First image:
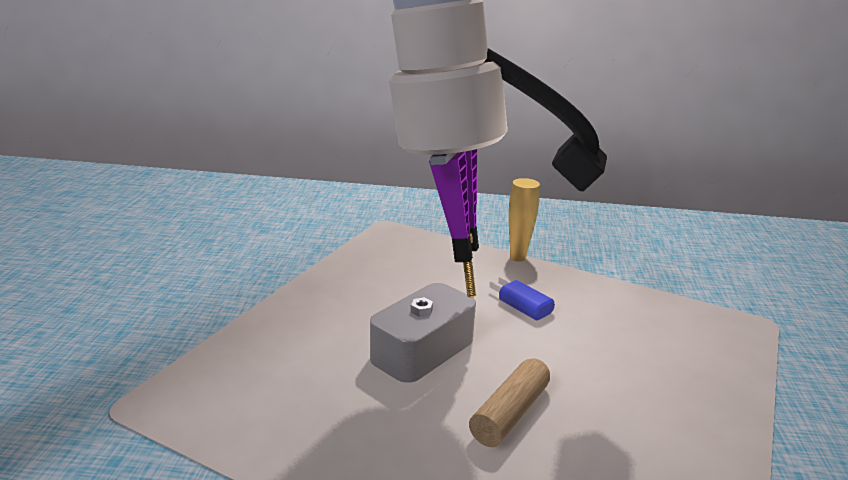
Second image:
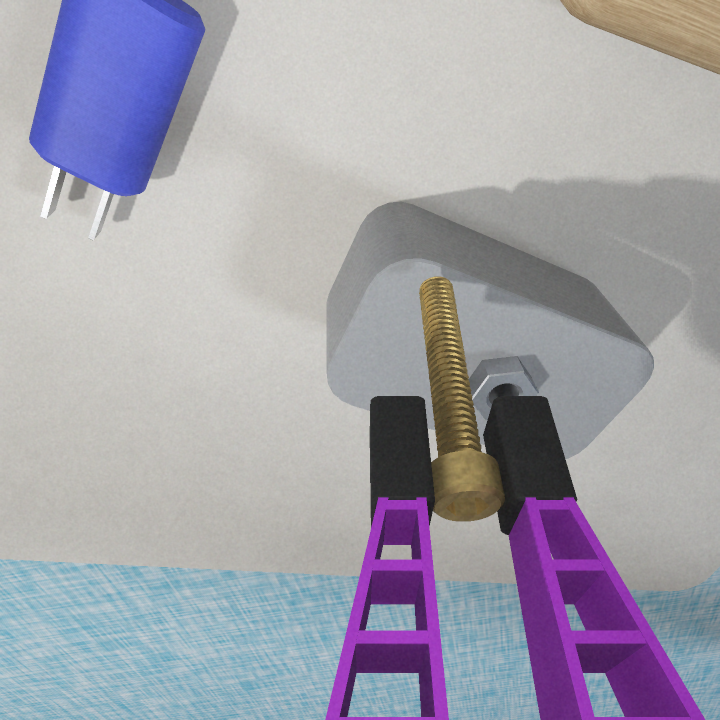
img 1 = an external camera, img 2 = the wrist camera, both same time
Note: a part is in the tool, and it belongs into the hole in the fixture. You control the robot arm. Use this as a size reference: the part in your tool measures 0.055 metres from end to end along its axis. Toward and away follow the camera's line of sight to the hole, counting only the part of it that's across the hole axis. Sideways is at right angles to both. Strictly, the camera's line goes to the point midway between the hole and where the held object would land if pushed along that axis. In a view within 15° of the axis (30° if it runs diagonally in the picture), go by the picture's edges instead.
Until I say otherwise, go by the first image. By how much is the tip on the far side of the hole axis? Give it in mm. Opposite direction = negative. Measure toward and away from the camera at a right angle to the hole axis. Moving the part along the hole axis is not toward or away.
13.2

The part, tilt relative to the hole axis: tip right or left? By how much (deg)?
right, 10°

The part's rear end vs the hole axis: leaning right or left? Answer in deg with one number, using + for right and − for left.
-10

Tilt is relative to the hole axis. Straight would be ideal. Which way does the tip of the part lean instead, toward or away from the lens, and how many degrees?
Toward the lens, 6°

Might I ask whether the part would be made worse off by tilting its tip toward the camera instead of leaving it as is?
Yes
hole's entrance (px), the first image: (422, 303)
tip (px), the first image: (471, 295)
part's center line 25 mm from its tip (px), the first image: (468, 268)
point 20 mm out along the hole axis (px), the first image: (422, 282)
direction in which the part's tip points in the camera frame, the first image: [0.14, 0.93, 0.34]
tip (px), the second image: (435, 288)
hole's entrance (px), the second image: (504, 397)
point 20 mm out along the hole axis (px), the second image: (526, 449)
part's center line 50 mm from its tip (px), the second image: (463, 479)
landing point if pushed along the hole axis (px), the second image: (434, 284)
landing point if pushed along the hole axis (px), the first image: (471, 297)
